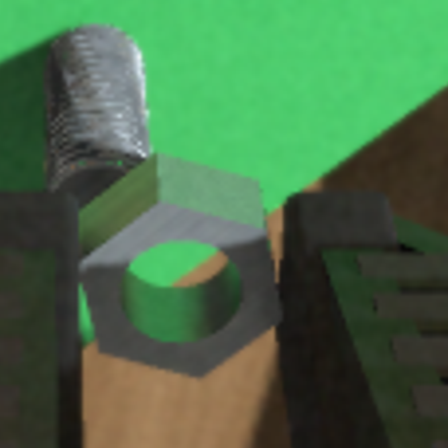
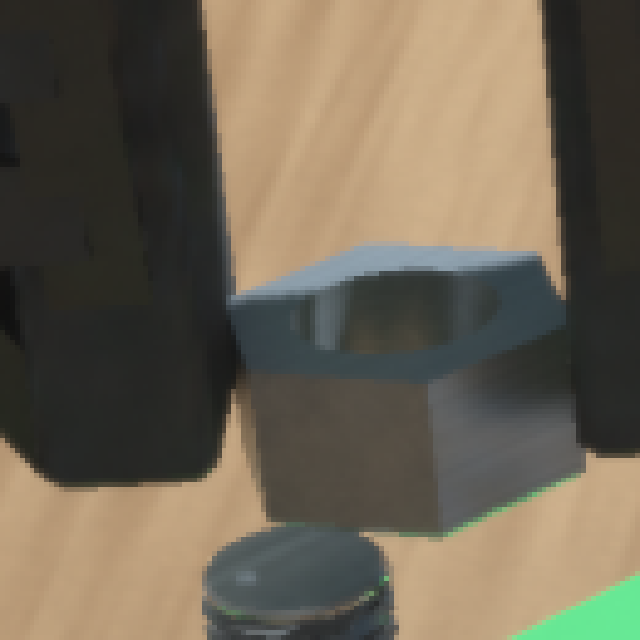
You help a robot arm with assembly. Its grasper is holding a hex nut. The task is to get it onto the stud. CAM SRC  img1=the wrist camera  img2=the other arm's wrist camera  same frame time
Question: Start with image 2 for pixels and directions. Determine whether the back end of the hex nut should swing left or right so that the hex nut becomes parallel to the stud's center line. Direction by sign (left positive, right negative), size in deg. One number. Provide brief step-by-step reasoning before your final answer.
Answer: Leading end at [411, 465]
10 mm back along its center line: [380, 156]
If it were straight, that would be at [381, 160]
The difference has a component of 0.4 px left
At about 34.47 px/mm, that's 0.4 / 34.47 = 0.0 mm
Its back end leans asin(0.0 / 10) = 0° that way
So: 0
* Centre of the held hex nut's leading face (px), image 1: [176, 238]
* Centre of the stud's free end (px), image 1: [100, 208]
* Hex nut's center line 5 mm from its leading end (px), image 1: [180, 291]
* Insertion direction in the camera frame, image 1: [-0.01, -0.60, 0.80]
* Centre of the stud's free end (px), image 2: [293, 566]
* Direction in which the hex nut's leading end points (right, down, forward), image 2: [0.12, 0.90, 0.42]
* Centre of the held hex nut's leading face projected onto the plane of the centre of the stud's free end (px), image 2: [421, 556]
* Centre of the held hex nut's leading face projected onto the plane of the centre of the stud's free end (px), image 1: [173, 205]
